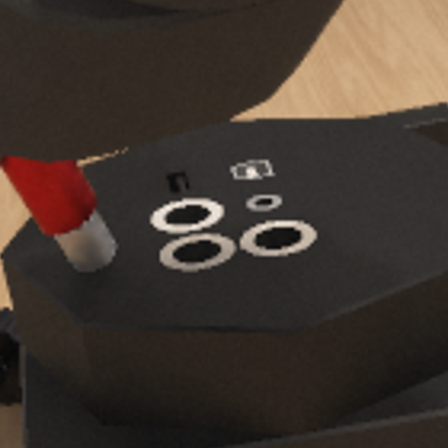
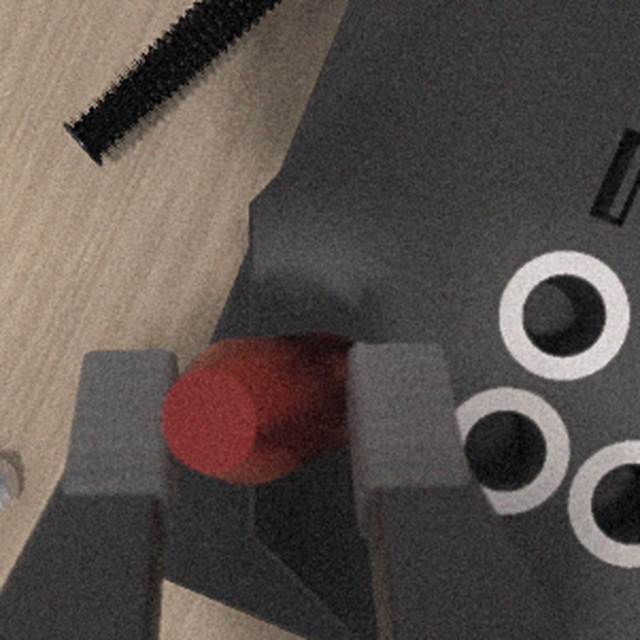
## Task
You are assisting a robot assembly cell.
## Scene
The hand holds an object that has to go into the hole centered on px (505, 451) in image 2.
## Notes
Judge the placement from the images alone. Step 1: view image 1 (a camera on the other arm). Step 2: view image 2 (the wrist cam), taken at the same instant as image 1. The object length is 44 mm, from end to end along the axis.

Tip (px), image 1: [97, 259]
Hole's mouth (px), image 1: [197, 251]
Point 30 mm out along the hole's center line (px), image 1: [178, 119]
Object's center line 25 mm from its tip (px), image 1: [43, 172]
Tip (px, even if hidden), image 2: [356, 381]
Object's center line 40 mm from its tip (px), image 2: [228, 415]
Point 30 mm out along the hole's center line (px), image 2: [571, 483]
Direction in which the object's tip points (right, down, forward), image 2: [0.39, -0.10, 0.92]
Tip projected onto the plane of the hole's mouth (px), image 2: [355, 381]
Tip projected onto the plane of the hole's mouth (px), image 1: [99, 266]

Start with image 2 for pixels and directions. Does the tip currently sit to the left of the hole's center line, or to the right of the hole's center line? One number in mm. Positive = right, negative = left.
-19.8

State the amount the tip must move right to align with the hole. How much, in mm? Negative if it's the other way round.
19.8

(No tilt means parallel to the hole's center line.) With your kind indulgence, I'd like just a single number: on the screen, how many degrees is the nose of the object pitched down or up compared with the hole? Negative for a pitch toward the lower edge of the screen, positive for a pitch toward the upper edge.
+3°

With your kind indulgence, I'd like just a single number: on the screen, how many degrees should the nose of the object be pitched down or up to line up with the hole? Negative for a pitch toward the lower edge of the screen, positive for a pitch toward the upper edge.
-3°

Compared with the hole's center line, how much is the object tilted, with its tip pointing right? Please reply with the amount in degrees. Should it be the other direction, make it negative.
20

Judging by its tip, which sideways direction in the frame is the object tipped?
Right

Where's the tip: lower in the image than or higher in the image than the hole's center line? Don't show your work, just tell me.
Higher

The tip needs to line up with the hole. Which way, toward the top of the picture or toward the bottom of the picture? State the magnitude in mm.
Down, 9.3 mm
